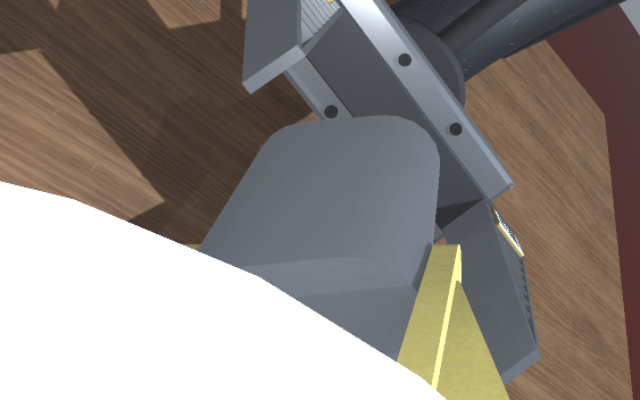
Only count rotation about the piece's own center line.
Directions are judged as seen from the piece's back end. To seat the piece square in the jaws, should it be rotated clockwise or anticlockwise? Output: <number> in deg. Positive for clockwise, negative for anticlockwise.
+4
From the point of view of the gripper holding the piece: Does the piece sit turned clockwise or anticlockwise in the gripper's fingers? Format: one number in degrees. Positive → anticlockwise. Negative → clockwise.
+4
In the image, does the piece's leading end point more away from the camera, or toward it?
Away
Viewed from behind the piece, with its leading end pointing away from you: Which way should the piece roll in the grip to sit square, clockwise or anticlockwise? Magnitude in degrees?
Clockwise, 4°
